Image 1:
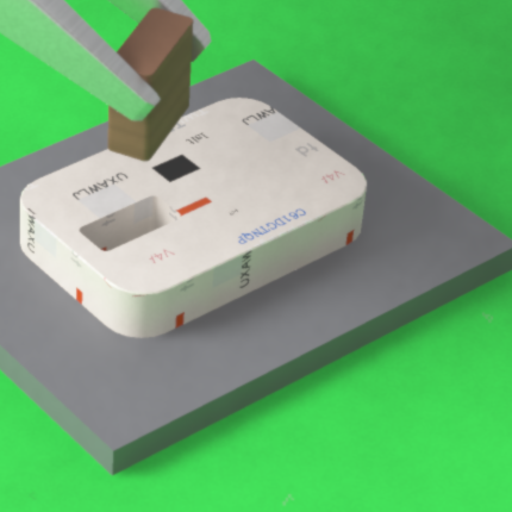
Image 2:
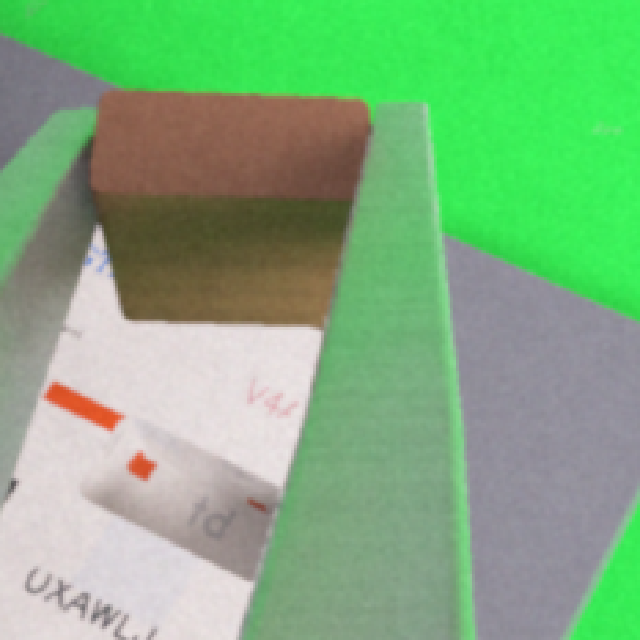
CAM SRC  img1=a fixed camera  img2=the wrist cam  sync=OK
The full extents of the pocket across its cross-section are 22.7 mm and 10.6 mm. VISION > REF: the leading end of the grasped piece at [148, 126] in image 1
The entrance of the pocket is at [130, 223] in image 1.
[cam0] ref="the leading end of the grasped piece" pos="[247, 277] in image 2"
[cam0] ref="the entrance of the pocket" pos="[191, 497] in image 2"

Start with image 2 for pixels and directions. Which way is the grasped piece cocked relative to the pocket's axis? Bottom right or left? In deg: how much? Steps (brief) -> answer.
Bottom at [247, 277]
20 mm back along its center line: [233, 161]
If it were straight, that would be at [218, 162]
The difference has a component of 15.0 px right
At about 12.34 px/mm, that's 15.0 / 12.34 = 1.2 mm
Its back end leans asin(1.2 / 20) = 3° that way, so its bottom points left
Answer: 3° left
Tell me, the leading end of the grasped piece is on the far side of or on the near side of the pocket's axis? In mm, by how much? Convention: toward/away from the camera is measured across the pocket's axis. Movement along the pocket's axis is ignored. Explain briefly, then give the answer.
Image 2: bottom at [247, 277], pocket at [191, 497]
Image 1: bottom at [148, 126], pocket at [130, 223]
Let g be the gap along the axis, d the offset away from image 2's camera, and s the offset to the right in image 2
s ≈ 11.4 mm
In image 2 it looks 16.7 mm out along the axis: 0.39 g + 0.92 d - 0.06 s = 16.7
In image 1 it looks 20.6 mm out along the axis: 0.79 g - 0.04 d - 0.61 s = 20.6
Solving: g = 35.1 mm, d = 4.0 mm
Answer: 4.0 mm to the far side
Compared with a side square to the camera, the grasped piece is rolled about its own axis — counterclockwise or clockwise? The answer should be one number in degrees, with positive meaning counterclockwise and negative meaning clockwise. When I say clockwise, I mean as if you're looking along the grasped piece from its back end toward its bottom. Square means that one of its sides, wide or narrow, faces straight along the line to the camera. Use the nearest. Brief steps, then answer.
Across its bottom, its midline runs from [124, 274] to [368, 281]
Square to the camera, that would run from [124, 291] to [367, 264]
So it's rolled about 9° clockwise
Answer: -9
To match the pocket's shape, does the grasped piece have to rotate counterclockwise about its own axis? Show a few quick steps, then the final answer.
Across its bottom, its midline runs from [124, 274] to [368, 281]
Matched to the pocket, that would run from [143, 226] to [353, 330]
So it's rolled about 27° counterclockwise
Answer: no
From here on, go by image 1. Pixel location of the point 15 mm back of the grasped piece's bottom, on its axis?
[150, 70]
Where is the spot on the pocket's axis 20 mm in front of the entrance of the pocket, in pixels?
[133, 151]
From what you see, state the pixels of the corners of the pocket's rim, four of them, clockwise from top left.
[76, 229], [154, 193], [183, 216], [104, 253]
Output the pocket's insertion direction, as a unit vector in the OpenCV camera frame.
[0.00, 0.77, 0.64]
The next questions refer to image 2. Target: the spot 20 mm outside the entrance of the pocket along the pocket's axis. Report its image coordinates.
[161, 420]
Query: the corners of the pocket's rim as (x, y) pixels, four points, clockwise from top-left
[126, 410], [310, 501], [258, 587], [72, 492]
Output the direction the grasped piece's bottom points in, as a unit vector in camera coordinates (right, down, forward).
[-0.07, 0.48, 0.87]
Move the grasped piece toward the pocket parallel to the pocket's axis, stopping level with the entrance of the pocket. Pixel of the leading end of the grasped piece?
[285, 432]
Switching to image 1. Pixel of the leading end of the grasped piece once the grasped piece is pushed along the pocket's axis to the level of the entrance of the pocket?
[142, 255]
